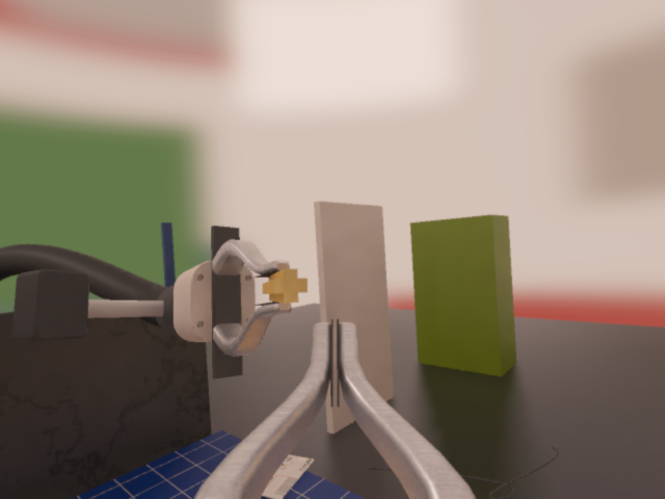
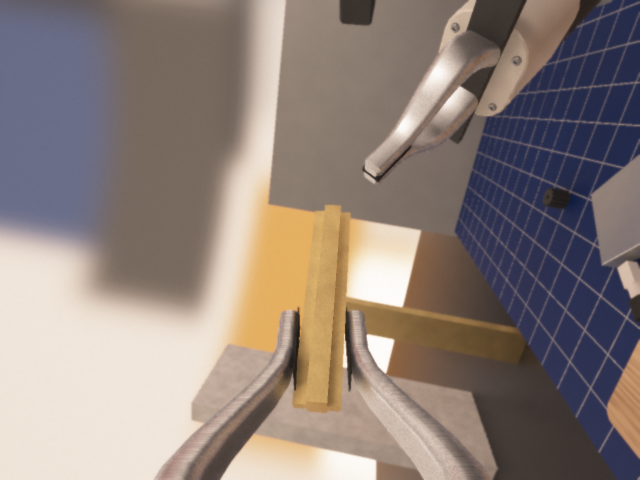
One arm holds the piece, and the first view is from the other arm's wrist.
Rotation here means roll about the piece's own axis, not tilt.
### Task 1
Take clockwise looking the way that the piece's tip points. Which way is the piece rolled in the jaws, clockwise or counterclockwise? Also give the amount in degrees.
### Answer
0°
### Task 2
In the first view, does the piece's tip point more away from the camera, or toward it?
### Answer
toward
